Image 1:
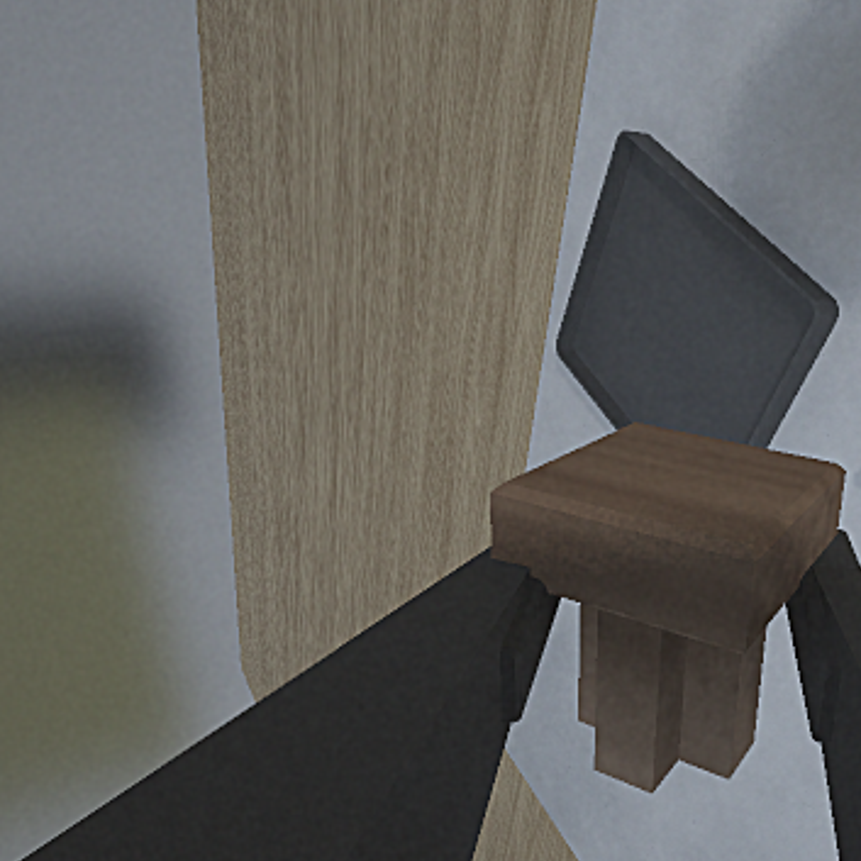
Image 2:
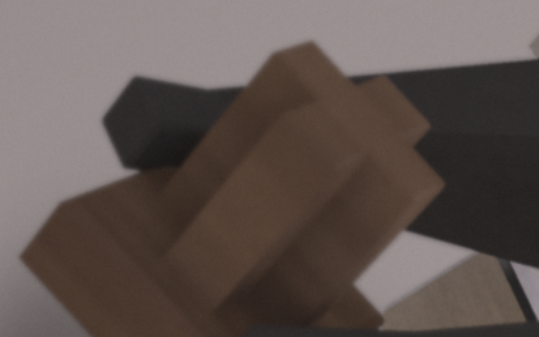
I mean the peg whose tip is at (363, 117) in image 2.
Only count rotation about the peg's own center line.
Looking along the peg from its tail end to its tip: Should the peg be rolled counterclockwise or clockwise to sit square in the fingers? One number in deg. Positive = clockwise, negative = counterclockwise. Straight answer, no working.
-25

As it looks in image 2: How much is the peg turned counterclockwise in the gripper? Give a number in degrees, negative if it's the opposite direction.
25
